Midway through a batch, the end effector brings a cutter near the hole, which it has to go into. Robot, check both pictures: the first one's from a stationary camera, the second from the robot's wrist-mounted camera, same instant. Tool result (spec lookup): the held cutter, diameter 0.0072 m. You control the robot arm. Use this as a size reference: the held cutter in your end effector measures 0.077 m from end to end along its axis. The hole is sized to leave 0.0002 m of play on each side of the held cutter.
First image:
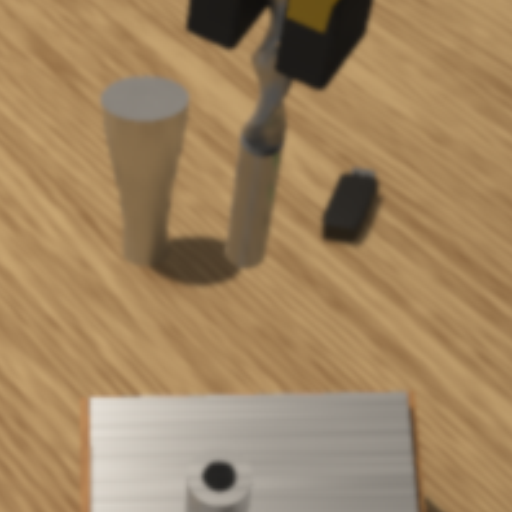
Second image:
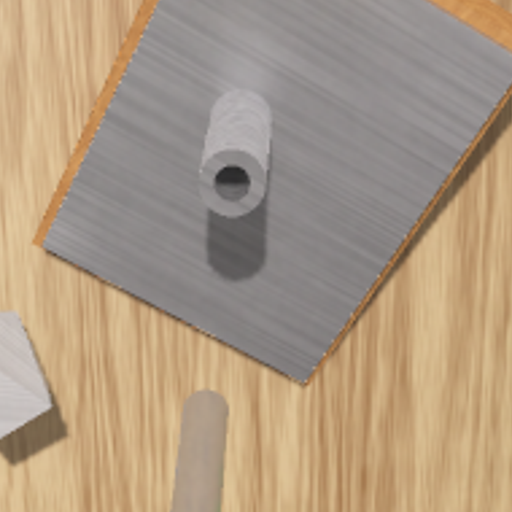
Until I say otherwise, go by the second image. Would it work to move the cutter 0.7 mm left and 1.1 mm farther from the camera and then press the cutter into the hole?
Not yet. That move goes the wrong way. Shift the cutter 0.7 mm left and 1.1 mm closer to the camera. Then guide it straight in.
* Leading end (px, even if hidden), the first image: (245, 252)
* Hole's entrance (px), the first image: (219, 476)
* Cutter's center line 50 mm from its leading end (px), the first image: (271, 76)
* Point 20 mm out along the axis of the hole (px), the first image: (223, 432)
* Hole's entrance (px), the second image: (232, 183)
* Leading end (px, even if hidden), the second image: (206, 407)
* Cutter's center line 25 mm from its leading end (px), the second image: (196, 501)
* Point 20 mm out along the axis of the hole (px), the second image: (226, 222)
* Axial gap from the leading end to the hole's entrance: 88.5 mm
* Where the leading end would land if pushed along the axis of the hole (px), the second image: (234, 189)
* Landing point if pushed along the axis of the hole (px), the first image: (224, 479)
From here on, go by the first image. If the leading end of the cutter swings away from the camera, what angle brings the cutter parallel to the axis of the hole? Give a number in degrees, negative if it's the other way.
-1
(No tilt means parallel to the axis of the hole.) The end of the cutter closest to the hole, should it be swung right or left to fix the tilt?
It should be swung right.
